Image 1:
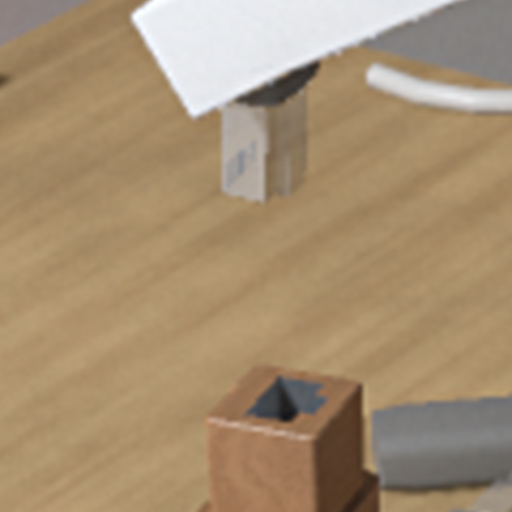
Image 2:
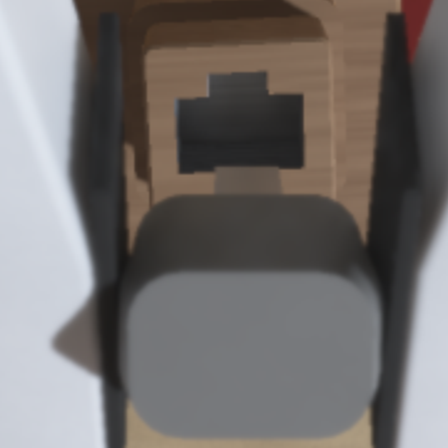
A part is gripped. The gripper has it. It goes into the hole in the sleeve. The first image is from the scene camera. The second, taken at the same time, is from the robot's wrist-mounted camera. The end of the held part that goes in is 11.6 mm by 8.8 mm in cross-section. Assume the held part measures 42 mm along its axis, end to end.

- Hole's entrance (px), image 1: (284, 399)
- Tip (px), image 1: (262, 182)
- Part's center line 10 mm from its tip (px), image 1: (263, 116)
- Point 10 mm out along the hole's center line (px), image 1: (281, 337)
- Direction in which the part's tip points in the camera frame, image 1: [-0.02, 0.82, 0.57]
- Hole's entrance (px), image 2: (240, 133)
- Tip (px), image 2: (246, 234)
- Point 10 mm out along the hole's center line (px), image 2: (241, 153)
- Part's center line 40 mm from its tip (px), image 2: (250, 349)
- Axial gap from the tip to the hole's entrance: 34 mm
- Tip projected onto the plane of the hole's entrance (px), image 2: (241, 153)
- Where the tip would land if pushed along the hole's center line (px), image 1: (272, 397)
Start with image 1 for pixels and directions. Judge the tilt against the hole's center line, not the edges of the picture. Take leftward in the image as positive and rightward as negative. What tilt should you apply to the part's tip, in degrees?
-3°
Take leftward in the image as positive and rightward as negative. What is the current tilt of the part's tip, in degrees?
3°
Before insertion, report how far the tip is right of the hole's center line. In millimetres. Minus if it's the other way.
-2
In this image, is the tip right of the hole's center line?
No
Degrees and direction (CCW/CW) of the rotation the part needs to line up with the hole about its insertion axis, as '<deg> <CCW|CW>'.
3 CCW
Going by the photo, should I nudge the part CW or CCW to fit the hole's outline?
Nudge it 3° CCW.
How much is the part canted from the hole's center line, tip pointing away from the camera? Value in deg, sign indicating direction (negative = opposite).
1
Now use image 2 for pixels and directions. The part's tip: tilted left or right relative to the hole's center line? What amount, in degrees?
Right, 1 deg
